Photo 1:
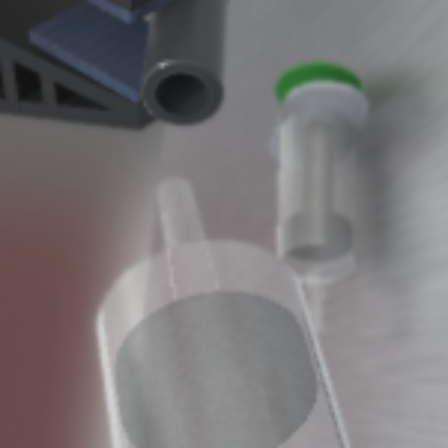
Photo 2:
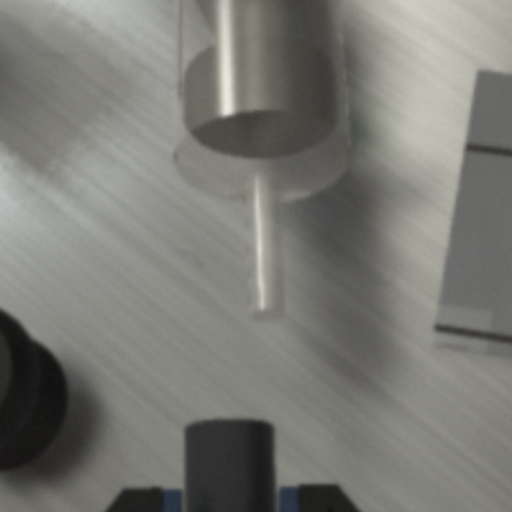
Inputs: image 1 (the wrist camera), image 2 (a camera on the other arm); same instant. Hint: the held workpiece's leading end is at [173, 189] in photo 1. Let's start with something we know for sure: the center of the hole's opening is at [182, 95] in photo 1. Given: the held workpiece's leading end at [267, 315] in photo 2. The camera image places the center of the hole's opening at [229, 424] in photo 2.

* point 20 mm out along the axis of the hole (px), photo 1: [173, 194]
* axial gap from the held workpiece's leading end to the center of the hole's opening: 13.3 mm
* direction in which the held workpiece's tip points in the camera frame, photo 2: [0.02, 0.87, -0.49]
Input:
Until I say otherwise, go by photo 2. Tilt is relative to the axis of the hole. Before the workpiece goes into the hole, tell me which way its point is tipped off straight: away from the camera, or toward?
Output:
Toward
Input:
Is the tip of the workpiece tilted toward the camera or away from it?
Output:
toward
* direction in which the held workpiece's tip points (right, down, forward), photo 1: [-0.19, -0.62, 0.76]
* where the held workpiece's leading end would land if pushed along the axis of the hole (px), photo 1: [179, 124]
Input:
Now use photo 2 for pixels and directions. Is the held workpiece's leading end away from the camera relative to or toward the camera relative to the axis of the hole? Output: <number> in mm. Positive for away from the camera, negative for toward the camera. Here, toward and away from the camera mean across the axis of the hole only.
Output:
-0.4
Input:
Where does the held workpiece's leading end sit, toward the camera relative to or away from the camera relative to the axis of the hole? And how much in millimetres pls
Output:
toward, 0.4 mm
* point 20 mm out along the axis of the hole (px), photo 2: [227, 265]
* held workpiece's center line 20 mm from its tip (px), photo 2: [263, 177]
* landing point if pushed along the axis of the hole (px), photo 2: [270, 423]
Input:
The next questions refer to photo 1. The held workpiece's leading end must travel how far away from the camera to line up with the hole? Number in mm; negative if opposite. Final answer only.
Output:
-4.9
